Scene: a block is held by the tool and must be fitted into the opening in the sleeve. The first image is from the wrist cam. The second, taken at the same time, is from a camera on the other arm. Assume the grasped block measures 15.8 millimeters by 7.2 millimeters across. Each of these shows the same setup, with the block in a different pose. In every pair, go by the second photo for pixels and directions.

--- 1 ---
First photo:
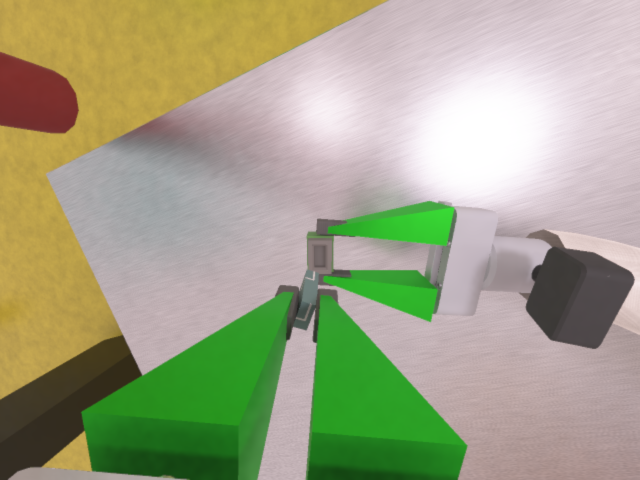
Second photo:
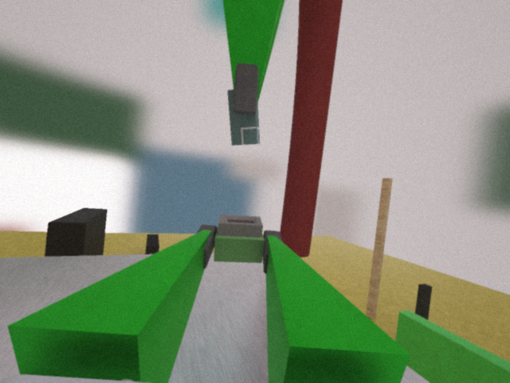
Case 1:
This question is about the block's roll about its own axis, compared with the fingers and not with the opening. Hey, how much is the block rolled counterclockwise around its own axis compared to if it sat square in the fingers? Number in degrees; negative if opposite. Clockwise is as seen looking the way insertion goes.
-14
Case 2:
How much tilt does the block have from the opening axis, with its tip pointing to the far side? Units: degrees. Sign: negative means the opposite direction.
0
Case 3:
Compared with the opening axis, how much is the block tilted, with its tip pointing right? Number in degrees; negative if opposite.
+8
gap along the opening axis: 45.9 mm

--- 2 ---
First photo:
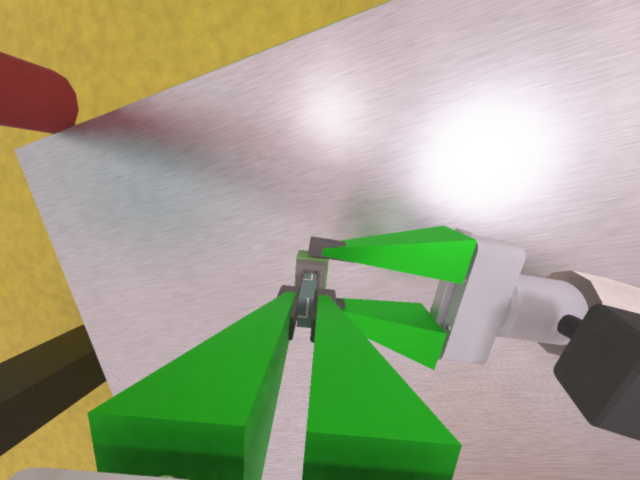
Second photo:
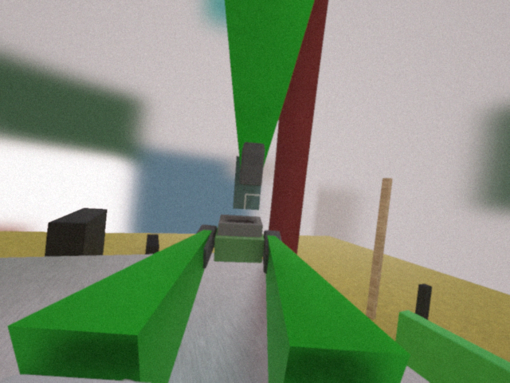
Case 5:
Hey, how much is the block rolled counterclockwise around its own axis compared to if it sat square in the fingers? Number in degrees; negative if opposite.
0
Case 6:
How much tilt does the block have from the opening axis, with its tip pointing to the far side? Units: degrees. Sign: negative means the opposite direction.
0
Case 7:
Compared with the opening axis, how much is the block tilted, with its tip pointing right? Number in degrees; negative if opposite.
0
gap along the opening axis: 8.0 mm

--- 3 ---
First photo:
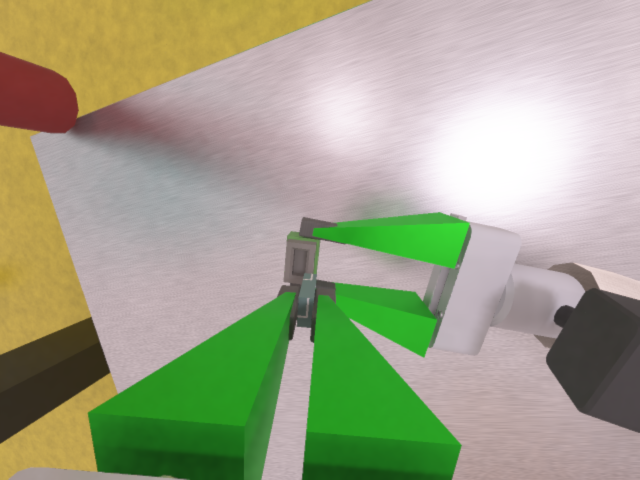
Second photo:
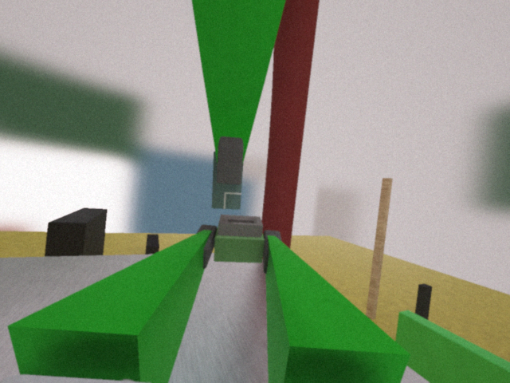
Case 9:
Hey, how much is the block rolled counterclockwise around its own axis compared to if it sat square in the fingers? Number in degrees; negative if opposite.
0
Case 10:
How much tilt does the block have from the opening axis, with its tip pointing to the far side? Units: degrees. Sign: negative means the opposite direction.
+3
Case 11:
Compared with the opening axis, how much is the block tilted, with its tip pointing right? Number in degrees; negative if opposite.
+1
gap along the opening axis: 9.9 mm

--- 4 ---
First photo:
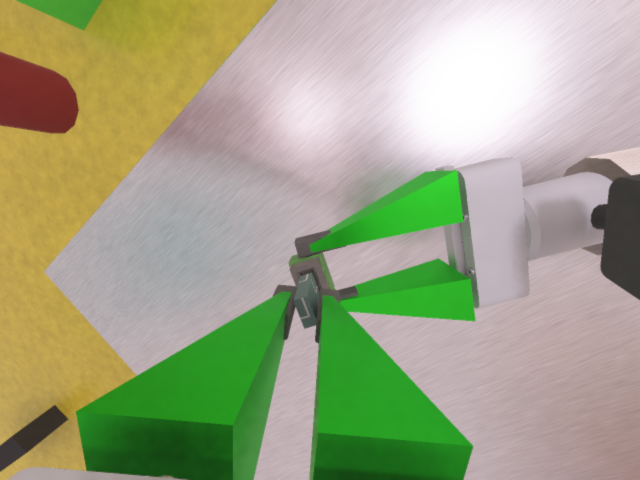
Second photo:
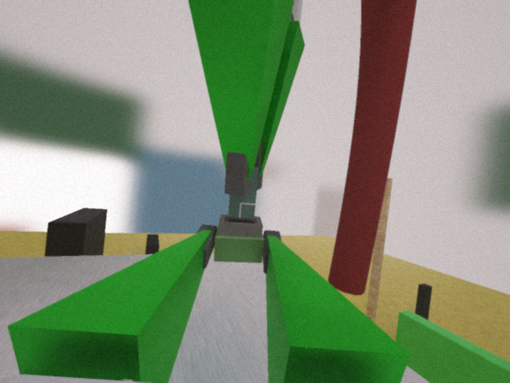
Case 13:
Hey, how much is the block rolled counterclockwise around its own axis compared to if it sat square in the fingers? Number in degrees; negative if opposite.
+24
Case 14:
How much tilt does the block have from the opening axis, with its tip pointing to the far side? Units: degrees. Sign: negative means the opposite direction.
0
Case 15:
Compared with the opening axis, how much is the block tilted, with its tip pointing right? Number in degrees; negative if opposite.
0
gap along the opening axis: 2.2 mm

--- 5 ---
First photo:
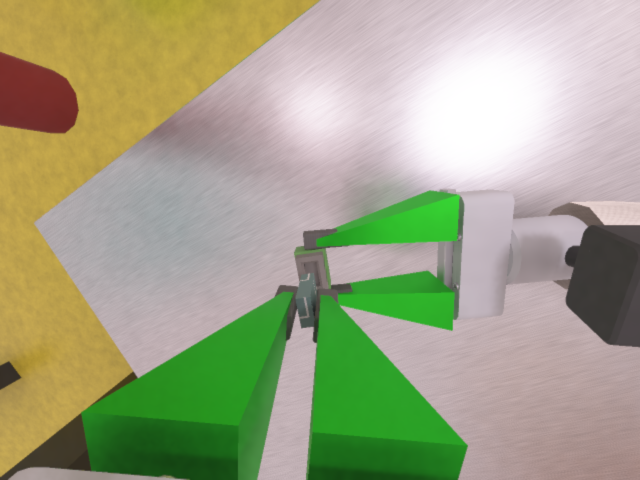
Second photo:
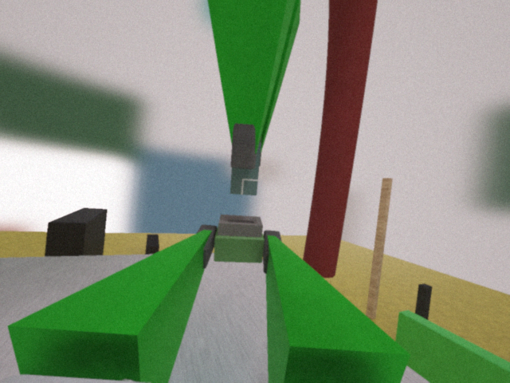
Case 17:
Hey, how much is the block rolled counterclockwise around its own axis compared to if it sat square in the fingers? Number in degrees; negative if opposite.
+14
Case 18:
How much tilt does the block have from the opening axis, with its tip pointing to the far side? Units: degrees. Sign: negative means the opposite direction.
0
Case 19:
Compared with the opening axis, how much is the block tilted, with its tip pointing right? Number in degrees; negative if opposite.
0
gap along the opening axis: 16.7 mm
